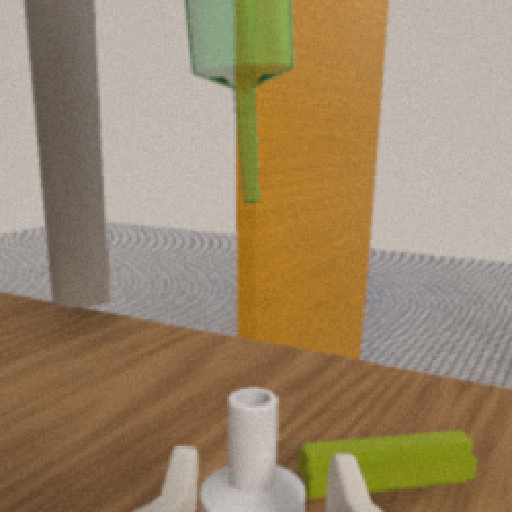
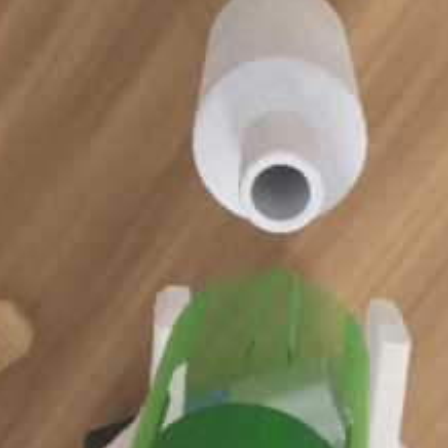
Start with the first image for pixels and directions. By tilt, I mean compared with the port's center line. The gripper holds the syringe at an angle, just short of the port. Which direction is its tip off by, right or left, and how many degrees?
Right, 4.1 degrees
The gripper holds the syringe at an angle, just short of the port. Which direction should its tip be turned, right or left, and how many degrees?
Left, 4.1 degrees
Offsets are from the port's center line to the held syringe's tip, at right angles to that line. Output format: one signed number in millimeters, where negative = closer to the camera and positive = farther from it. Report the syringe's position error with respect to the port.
3.6
